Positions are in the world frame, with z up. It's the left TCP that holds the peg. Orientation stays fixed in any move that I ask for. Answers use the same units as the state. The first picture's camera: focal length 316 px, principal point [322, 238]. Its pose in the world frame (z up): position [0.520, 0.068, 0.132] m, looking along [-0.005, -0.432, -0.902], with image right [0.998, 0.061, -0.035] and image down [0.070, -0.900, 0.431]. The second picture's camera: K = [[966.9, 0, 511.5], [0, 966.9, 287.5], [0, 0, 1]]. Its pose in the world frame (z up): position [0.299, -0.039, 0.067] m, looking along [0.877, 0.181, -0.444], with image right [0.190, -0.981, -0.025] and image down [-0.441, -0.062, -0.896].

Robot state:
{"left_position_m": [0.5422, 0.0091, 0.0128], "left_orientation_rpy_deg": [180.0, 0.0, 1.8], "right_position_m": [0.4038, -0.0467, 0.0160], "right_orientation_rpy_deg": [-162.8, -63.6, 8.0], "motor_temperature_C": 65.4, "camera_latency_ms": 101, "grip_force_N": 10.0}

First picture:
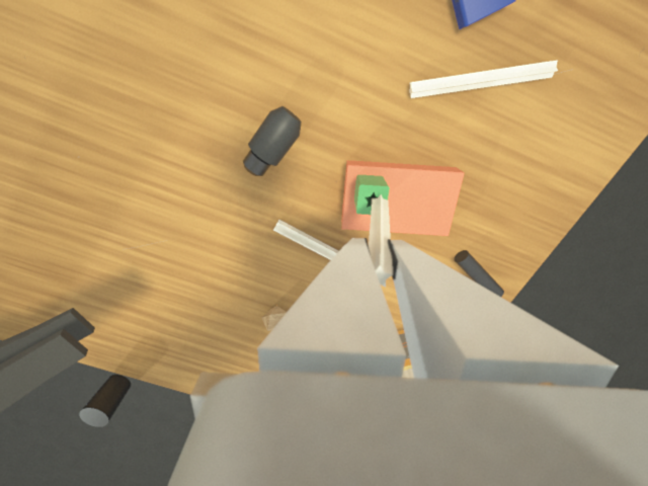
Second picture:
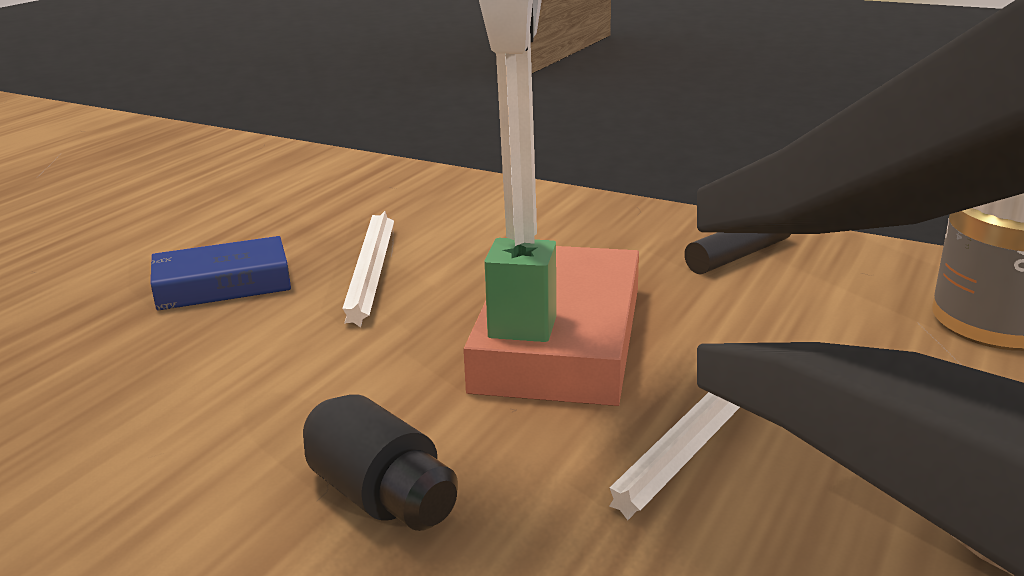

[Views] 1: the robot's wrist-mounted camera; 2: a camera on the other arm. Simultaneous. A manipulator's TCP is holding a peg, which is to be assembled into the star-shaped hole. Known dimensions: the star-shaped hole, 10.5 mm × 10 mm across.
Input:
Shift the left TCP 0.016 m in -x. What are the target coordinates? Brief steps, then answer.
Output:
Now at [0.5422, 0.0091, 0.0128]
Move by [-0.0160, 0.0000, 0.0000]
x: 0.5422 - 0.0160 = 0.5262
y: 0.0091 + 0.0000 = 0.0091
z: 0.0128 + 0.0000 = 0.0128
Answer: [0.5262, 0.0091, 0.0128]
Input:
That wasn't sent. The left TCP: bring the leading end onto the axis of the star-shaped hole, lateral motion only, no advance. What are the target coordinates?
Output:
[0.5383, 0.0089, 0.0128]
